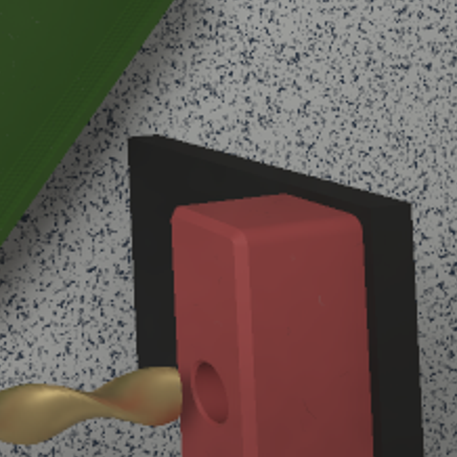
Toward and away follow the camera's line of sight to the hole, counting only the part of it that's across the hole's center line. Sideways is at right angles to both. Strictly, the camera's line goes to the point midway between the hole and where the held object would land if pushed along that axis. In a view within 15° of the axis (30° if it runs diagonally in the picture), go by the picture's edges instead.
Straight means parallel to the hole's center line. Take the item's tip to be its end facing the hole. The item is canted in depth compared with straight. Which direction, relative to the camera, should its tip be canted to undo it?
Away from the camera
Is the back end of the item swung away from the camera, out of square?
Yes
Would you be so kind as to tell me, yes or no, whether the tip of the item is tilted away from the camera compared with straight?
No
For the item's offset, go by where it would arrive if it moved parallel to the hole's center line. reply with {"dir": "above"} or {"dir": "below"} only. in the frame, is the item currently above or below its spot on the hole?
{"dir": "above"}
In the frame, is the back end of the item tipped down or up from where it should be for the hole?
up
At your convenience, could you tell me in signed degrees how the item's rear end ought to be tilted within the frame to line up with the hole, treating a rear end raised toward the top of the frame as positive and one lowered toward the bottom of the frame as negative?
-2°
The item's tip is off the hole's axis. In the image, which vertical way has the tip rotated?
Down
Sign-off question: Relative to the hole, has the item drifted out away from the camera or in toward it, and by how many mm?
Out away from the camera, 2.3 mm
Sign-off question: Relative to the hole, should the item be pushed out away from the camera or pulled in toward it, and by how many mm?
In toward the camera, 2.3 mm
